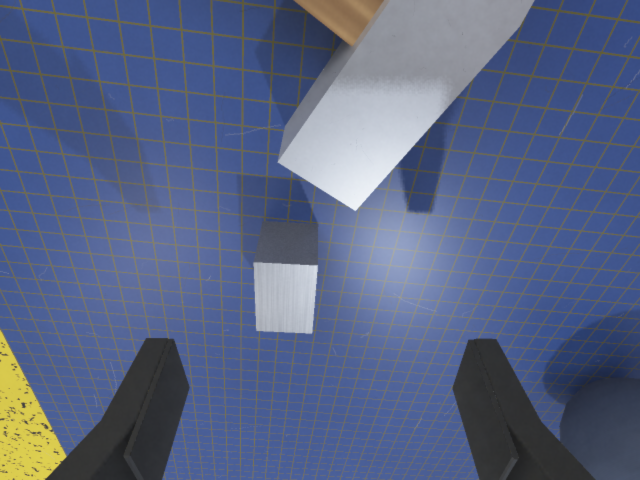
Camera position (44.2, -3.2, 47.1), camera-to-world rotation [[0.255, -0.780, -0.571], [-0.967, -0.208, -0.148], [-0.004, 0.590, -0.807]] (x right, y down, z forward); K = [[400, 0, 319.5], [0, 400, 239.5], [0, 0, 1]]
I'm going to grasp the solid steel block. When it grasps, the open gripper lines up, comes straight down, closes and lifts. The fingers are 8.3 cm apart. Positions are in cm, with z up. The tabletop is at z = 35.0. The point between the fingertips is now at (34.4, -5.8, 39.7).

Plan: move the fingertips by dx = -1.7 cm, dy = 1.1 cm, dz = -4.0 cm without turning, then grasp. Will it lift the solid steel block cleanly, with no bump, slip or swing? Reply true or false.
true
